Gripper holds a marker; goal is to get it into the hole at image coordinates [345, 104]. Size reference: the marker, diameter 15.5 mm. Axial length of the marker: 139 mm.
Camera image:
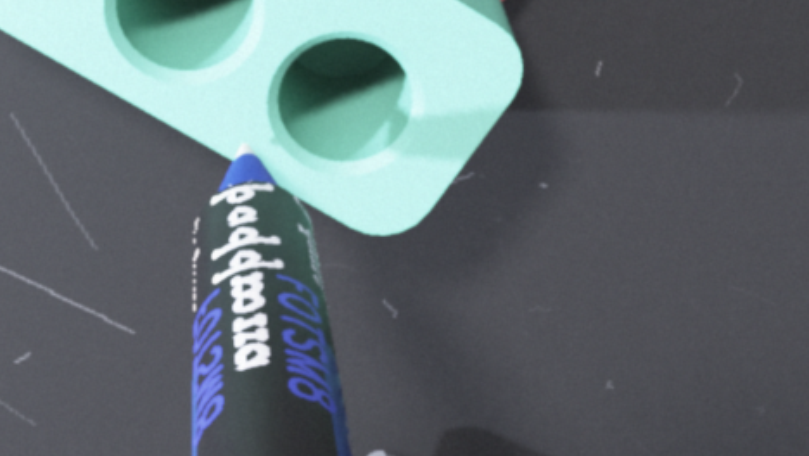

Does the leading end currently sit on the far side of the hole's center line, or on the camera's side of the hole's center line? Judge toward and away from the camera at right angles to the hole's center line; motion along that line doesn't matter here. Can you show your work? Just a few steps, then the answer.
Leading end at [245, 148], hole at [345, 104]
Gap along the axis ≈ 2.9 mm
Pushed straight in, it lands at [246, 140]
Its miss has a component of 37.1 px away from the camera
Scale that way ≈ 6.0 px/mm
Offset = 37.1 / 6.0 = 6.2 mm
So: far side
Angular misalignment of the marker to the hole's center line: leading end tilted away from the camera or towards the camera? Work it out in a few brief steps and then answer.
Leading end at [245, 148]
50 mm back along its center line: [258, 293]
If it were straight, that would be at [229, 323]
The difference has a component of 29.1 px towards the camera
At about 7.26 px/mm, that's 29.1 / 7.26 = 4.0 mm
Its back end leans asin(4.0 / 50) = 5° that way, so its leading end points away from the camera
So: away
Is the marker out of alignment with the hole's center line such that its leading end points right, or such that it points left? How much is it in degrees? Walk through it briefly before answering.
Leading end at [245, 148]
50 mm back along its center line: [258, 293]
If it were straight, that would be at [229, 323]
The difference has a component of 28.5 px right
At about 8.35 px/mm, that's 28.5 / 8.35 = 3.4 mm
Its back end leans asin(3.4 / 50) = 4° that way, so its leading end points left
So: left, 4°
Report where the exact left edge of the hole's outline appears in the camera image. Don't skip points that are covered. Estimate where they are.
[277, 103]
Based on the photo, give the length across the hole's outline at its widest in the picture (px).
136 px
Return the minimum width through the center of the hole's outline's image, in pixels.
124 px
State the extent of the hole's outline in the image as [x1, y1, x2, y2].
[277, 41, 413, 166]
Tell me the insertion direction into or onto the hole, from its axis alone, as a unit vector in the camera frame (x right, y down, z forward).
[0.00, -0.36, 0.93]
